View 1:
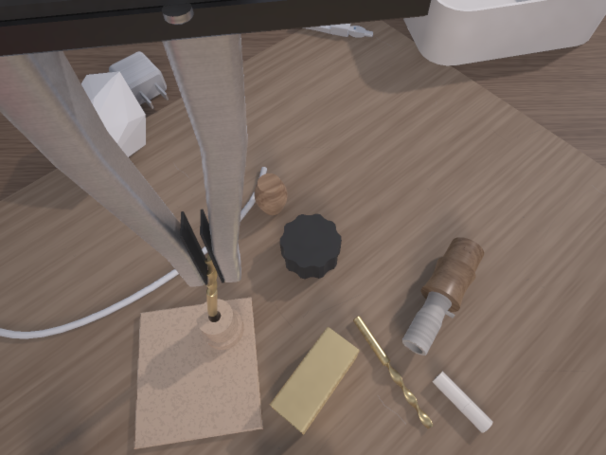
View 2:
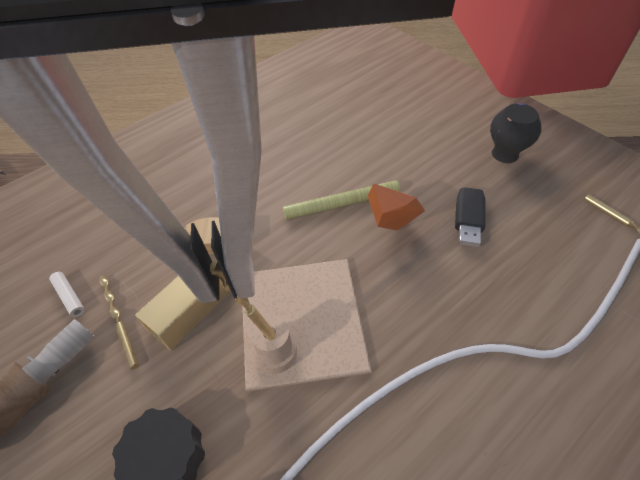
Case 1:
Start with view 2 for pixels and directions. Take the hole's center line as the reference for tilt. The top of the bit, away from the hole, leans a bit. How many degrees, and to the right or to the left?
11° to the left
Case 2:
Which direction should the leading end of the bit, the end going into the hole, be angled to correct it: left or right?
left
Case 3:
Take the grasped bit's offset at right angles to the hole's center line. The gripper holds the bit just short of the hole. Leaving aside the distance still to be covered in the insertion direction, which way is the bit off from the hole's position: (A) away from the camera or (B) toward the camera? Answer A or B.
B
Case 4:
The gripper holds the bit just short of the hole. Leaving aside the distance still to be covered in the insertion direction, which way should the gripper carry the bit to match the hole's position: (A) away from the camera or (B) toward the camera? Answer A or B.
A
